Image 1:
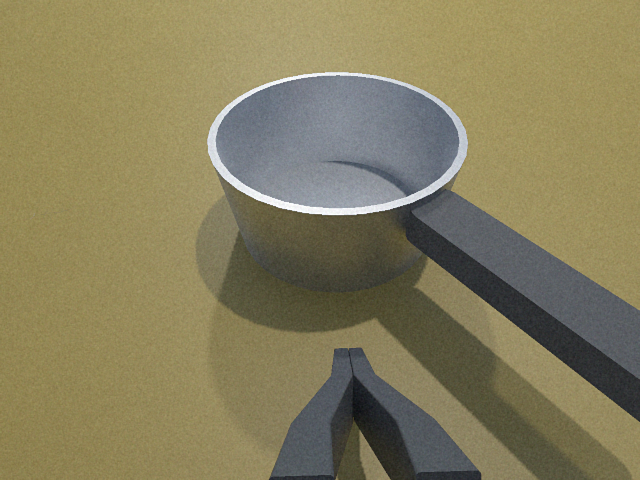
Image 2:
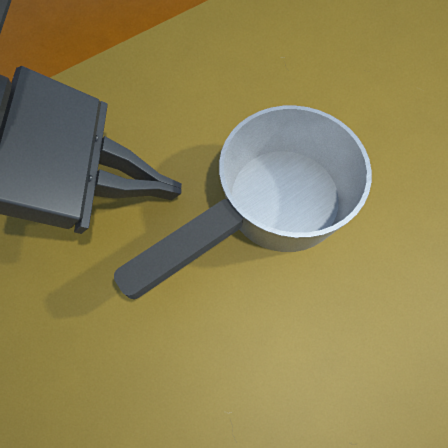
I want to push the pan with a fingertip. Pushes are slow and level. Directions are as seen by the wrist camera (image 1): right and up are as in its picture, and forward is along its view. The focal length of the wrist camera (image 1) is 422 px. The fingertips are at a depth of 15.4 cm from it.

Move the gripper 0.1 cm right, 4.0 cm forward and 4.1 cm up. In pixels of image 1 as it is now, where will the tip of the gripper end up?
(345, 252)

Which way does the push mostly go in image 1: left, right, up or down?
up

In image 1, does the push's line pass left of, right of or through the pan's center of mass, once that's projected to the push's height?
Through it

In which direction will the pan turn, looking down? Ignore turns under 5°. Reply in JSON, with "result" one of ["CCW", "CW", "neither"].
{"result": "neither"}
